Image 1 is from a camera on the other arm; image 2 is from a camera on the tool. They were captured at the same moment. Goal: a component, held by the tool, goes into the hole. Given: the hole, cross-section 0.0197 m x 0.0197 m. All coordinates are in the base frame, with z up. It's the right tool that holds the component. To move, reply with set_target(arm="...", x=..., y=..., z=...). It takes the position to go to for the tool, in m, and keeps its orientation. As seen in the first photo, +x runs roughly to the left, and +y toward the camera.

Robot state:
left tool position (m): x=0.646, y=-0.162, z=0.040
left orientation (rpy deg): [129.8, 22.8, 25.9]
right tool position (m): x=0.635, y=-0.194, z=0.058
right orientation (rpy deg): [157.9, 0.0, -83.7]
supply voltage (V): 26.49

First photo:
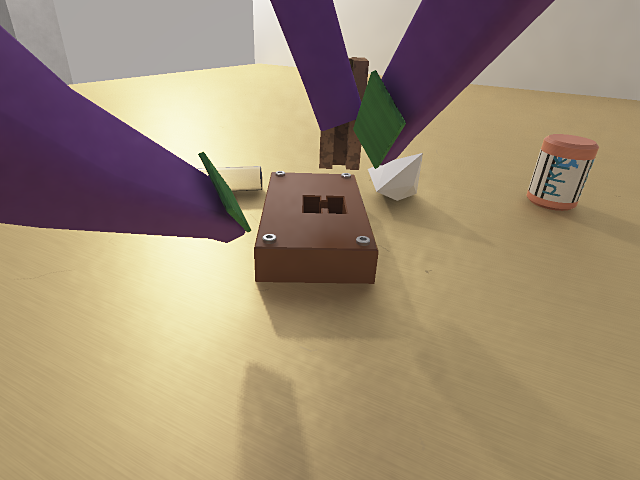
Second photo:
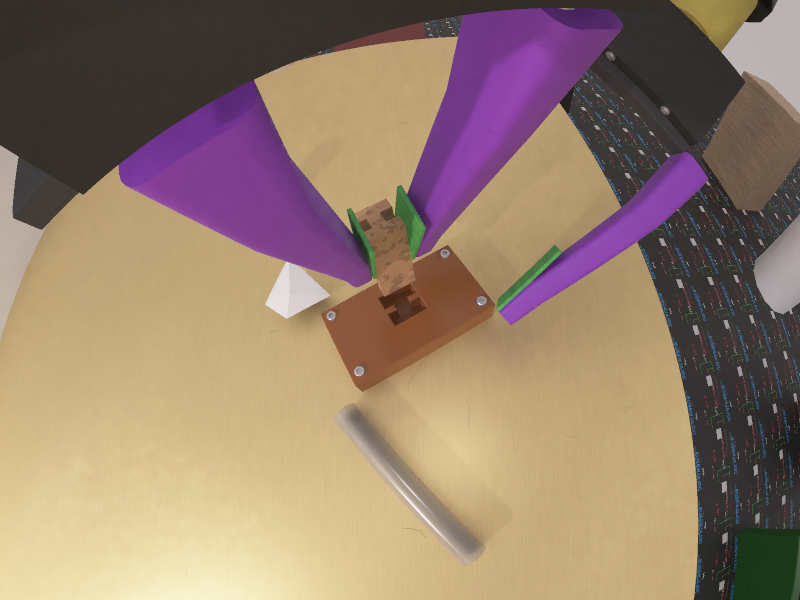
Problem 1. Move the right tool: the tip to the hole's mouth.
set_target(arm="right", x=0.640, y=-0.193, z=0.038)
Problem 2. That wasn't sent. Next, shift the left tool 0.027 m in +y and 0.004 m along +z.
set_target(arm="left", x=0.646, y=-0.135, z=0.044)
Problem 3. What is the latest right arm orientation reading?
[157.9, 0.0, -83.7]
